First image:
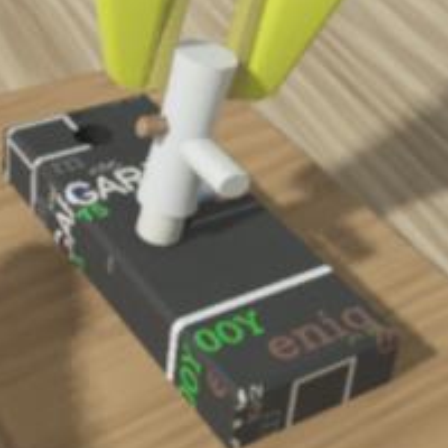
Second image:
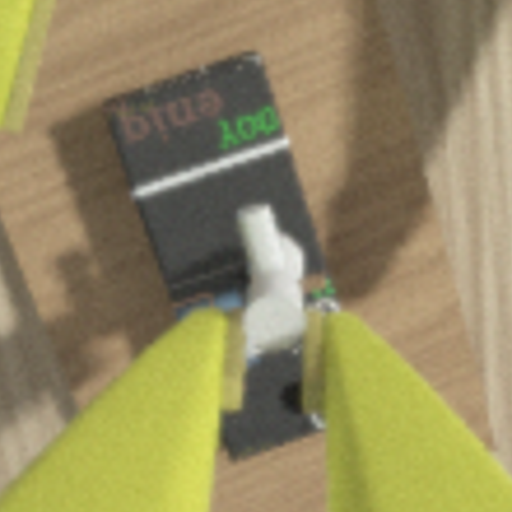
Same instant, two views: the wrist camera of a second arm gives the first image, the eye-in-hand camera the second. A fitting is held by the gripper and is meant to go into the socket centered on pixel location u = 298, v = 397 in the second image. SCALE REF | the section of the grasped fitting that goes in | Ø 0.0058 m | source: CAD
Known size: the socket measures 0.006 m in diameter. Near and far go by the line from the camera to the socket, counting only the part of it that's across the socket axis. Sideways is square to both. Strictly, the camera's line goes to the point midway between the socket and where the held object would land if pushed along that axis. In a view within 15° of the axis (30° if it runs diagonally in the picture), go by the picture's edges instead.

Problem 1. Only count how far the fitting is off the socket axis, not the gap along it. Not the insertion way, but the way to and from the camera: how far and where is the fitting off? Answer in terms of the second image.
24 mm too close to the camera
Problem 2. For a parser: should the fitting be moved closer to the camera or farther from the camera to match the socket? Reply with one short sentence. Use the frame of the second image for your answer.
It should be moved farther from the camera.
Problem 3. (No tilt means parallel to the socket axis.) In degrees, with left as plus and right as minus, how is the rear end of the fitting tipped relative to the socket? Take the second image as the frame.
+11°
